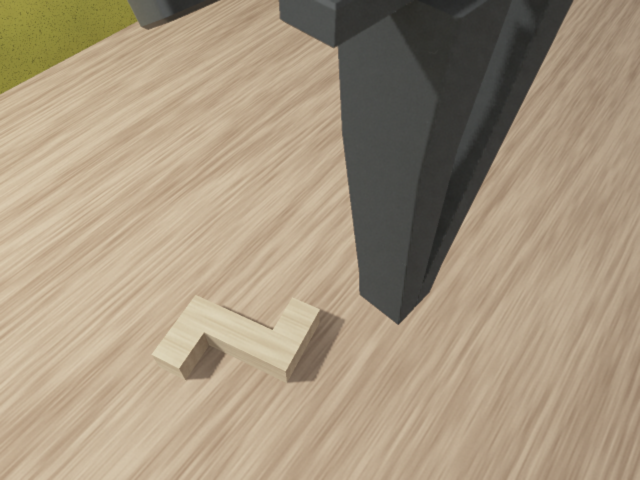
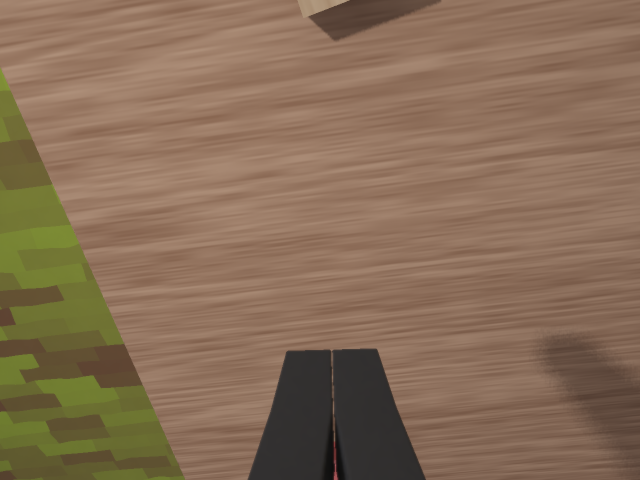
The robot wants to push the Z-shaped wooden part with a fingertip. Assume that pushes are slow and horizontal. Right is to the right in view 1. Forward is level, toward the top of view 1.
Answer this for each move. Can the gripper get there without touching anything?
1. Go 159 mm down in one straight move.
Yes
